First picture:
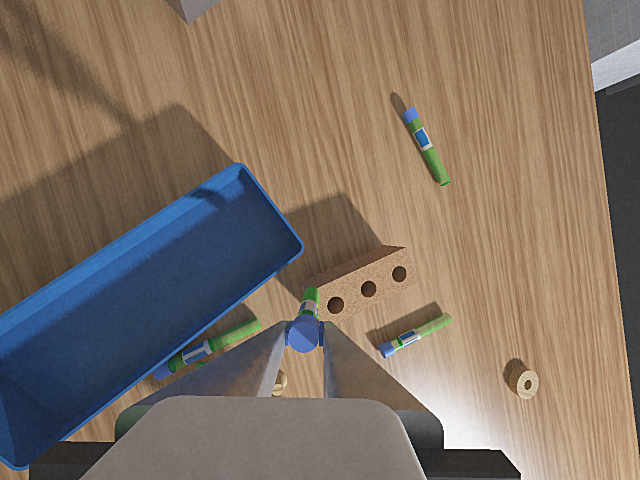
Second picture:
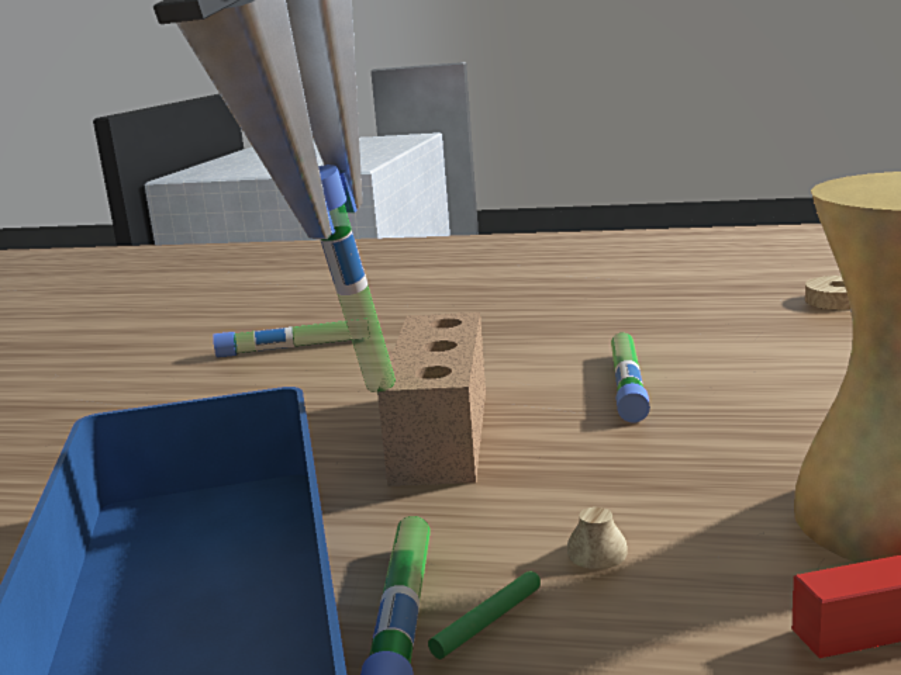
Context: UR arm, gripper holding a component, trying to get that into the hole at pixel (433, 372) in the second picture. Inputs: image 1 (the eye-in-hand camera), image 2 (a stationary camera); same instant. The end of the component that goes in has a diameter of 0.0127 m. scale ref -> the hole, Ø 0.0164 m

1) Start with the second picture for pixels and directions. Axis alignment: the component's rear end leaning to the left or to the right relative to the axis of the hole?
left
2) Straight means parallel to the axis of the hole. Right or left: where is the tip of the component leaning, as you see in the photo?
right
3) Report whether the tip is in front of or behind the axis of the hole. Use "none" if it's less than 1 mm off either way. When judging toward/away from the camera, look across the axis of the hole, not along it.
in front
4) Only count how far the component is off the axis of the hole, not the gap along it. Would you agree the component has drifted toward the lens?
Yes
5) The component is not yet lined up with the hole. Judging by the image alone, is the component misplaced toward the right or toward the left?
Toward the left
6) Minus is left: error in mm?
-22.7 mm
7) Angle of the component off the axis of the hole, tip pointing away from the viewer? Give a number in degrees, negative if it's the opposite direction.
13
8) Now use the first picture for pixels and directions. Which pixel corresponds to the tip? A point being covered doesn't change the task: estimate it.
(311, 293)
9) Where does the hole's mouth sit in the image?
(335, 305)
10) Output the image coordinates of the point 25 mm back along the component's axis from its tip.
(310, 300)
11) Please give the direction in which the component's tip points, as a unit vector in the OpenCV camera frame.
[0.01, -0.01, 1.00]
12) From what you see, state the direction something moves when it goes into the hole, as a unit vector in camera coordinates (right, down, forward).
[-0.26, -0.03, 0.97]
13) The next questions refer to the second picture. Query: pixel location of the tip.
(381, 384)
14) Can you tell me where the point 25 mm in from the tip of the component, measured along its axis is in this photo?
(366, 335)
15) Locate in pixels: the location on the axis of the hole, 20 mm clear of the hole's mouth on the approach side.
(429, 328)
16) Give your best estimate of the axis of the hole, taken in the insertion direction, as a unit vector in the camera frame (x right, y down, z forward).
[0.08, 0.95, 0.32]
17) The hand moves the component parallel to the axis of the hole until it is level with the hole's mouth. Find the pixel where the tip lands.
(381, 388)
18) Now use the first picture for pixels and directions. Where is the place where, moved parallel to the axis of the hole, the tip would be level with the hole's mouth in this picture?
(311, 292)
